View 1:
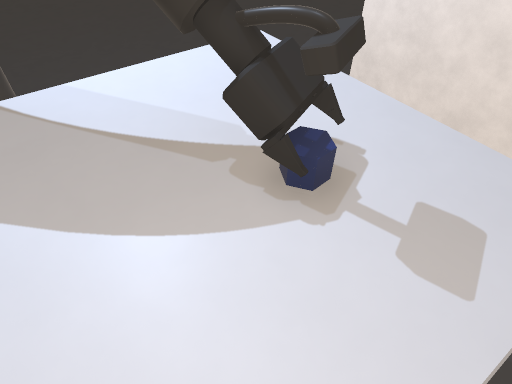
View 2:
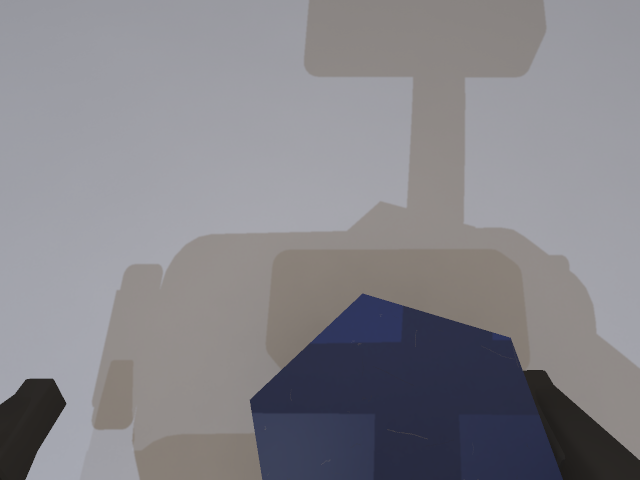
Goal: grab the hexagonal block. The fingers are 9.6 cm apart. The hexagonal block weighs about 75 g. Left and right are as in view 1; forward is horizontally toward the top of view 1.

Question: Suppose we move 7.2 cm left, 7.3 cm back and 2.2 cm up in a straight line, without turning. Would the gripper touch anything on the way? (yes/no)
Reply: yes
